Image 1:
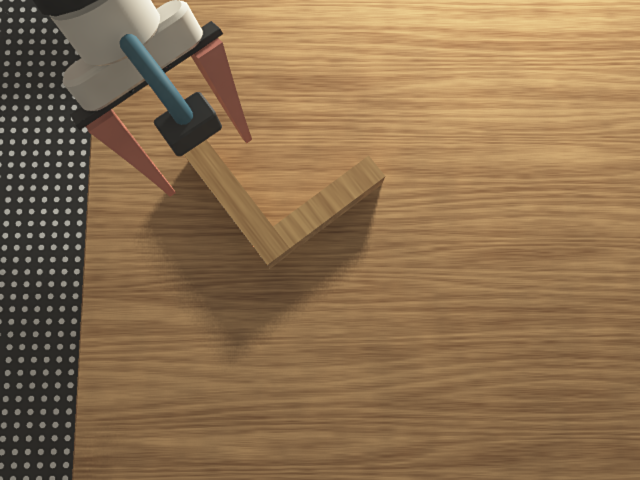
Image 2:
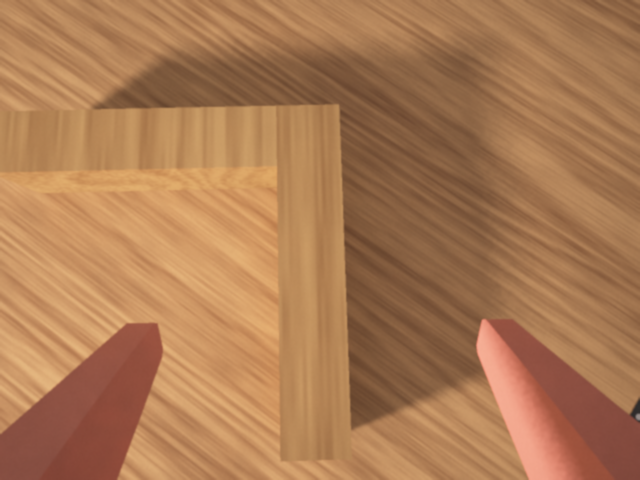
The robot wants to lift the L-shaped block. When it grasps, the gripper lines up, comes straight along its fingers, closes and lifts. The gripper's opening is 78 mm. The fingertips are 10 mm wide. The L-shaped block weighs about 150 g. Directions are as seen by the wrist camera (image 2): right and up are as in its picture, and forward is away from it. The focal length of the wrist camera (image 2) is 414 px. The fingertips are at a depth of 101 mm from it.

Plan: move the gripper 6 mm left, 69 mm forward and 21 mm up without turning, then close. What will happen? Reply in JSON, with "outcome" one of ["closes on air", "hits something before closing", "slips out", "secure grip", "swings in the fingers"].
{"outcome": "closes on air"}

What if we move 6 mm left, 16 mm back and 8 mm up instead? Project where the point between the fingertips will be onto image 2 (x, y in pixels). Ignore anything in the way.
(290, 312)

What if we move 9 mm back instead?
(320, 344)

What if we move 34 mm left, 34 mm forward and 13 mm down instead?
(217, 349)
